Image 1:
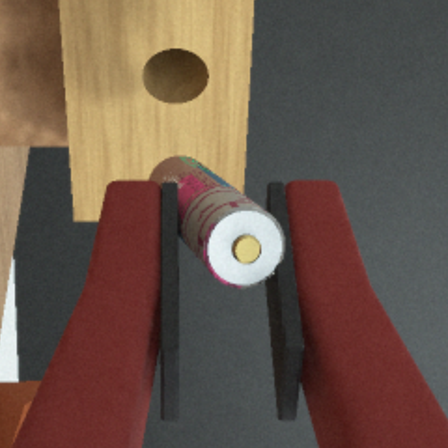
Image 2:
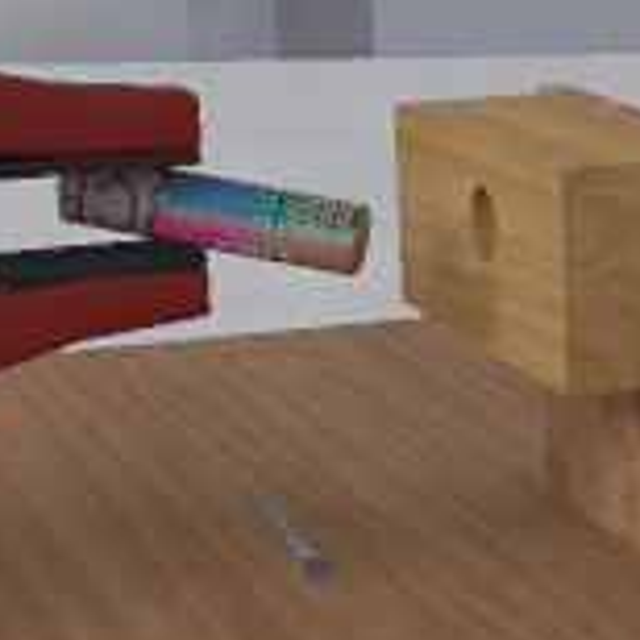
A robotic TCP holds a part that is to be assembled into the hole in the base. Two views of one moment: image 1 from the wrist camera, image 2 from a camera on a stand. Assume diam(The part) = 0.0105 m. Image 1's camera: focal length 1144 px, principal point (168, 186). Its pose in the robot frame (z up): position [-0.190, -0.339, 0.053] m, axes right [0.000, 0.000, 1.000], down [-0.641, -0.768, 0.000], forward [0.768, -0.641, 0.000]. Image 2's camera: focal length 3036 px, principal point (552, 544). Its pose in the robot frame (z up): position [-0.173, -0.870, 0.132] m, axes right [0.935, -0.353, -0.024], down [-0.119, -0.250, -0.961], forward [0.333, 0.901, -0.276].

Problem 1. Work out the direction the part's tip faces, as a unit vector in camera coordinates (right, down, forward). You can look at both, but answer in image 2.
[0.98, 0.19, -0.11]
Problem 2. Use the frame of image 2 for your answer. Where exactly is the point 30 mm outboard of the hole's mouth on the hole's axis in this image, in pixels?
(287, 241)
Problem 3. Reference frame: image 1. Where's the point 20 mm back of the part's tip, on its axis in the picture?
(204, 211)
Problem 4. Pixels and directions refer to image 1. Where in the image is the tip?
(178, 187)
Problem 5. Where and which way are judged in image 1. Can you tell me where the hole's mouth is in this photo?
(175, 76)
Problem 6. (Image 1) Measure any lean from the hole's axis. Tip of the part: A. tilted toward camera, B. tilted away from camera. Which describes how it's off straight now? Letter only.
B
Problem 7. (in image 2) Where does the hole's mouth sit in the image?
(483, 224)
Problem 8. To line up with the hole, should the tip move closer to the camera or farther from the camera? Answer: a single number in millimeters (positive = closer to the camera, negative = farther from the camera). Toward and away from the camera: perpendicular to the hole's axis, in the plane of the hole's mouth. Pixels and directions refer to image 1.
7.3
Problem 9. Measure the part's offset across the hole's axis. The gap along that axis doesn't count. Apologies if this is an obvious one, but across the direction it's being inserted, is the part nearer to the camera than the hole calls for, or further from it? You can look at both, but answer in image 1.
further
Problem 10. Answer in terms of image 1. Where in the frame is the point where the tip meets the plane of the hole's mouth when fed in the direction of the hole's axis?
(177, 111)
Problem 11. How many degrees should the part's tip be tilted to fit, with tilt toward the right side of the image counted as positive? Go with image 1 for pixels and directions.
11°
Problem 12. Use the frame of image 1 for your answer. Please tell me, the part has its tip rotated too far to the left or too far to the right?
Too far to the left.
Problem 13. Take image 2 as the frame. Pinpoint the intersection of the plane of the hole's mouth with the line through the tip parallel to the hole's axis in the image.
(500, 228)
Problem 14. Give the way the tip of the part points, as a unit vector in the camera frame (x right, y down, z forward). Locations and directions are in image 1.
[-0.18, -0.17, 0.97]
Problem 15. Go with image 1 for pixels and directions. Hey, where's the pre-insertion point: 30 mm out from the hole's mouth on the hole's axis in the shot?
(176, 189)
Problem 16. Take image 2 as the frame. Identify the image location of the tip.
(362, 240)
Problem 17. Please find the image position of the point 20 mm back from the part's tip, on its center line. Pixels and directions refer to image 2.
(228, 215)
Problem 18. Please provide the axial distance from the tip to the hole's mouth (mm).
20.9
